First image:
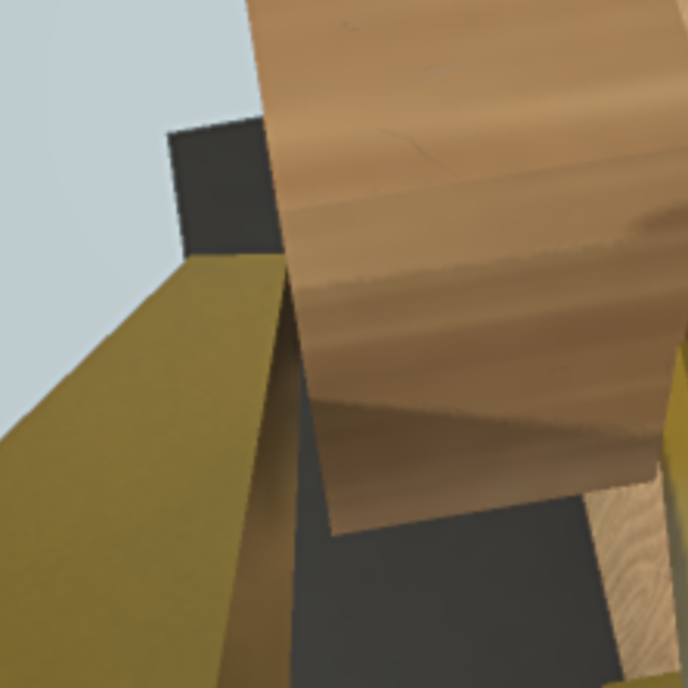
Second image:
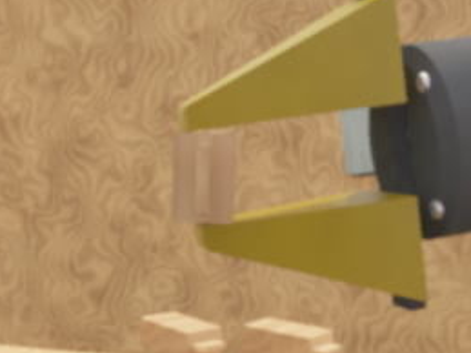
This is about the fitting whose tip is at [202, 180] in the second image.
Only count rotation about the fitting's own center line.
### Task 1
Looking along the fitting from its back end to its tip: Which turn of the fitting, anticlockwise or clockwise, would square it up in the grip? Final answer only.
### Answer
clockwise

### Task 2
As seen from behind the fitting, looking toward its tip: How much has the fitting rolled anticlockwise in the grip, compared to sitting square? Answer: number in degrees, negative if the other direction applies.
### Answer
+10

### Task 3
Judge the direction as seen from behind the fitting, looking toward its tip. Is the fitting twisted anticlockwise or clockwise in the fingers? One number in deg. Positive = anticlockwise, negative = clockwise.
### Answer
+10

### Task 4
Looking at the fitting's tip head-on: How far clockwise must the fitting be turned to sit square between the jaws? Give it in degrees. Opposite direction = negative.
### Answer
-10

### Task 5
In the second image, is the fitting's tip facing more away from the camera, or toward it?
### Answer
toward
